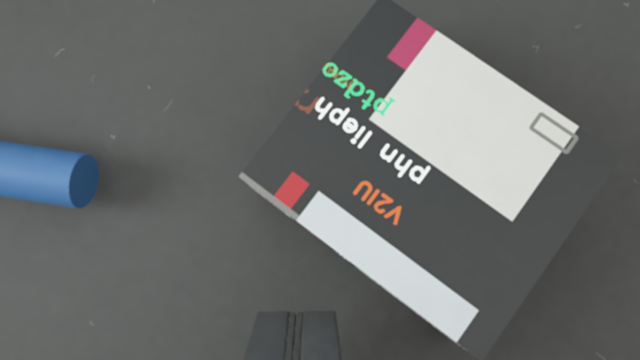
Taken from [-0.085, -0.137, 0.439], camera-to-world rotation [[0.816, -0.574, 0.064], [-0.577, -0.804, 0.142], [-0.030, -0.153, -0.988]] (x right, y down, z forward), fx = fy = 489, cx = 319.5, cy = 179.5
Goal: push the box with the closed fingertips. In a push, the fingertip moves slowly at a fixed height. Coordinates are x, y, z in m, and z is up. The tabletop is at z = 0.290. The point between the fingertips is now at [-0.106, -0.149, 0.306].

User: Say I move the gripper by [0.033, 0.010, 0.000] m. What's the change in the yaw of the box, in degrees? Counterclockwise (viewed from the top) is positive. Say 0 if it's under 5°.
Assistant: 0
